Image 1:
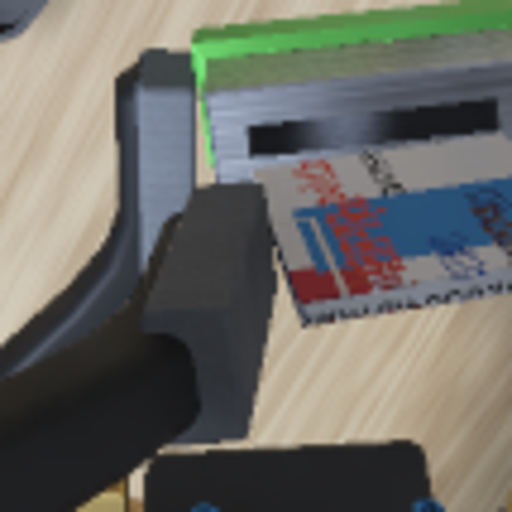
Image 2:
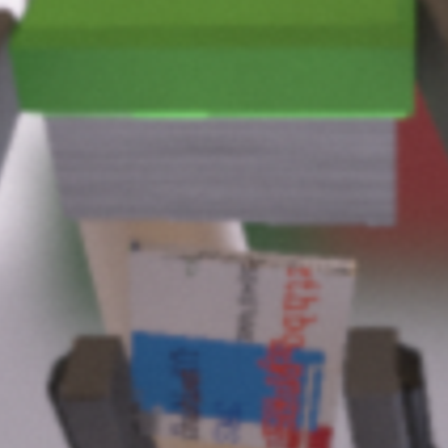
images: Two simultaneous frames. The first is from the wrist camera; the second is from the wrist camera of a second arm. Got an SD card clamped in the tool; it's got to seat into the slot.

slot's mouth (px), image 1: [374, 128]
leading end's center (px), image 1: [379, 161]
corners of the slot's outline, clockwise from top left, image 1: [246, 125], [497, 98], [499, 131], [250, 158]
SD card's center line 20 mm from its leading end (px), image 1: [426, 233]
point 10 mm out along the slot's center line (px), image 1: [383, 159]
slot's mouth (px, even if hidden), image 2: [231, 188]
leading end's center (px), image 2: [241, 256]
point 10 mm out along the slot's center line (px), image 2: [238, 257]
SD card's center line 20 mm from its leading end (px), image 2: [235, 376]
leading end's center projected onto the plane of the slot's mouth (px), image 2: [234, 190]
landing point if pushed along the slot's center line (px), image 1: [371, 132]
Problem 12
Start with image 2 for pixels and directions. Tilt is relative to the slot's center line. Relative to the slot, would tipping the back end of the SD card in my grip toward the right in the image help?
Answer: Yes
